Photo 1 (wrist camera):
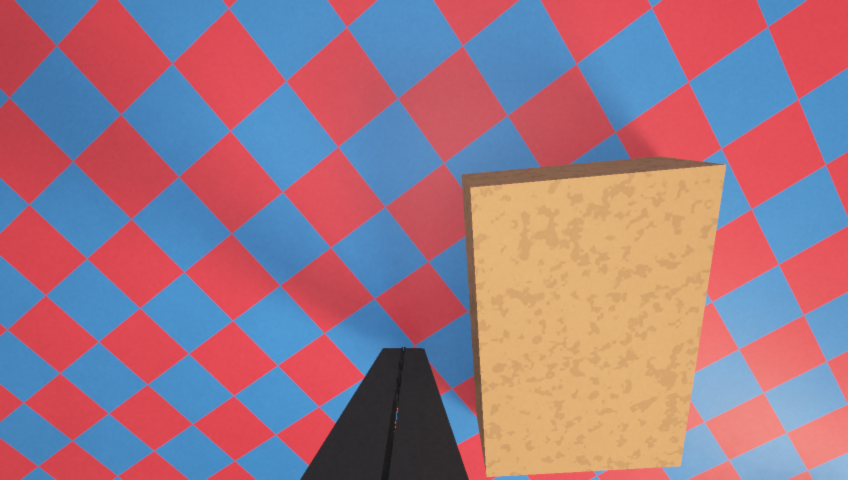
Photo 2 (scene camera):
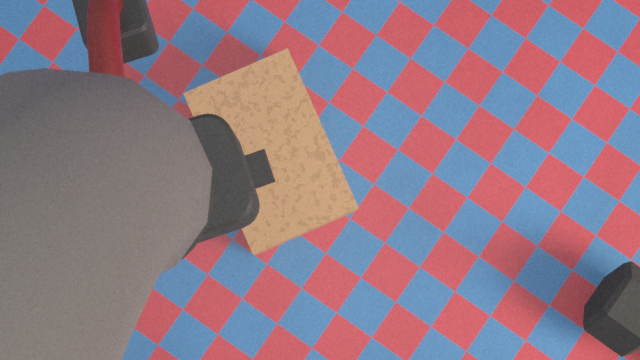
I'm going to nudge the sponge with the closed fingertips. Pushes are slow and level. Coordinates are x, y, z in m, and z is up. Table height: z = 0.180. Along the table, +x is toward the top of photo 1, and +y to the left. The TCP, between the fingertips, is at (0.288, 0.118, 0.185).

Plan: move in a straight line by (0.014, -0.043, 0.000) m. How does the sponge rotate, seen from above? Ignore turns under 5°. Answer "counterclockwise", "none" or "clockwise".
none
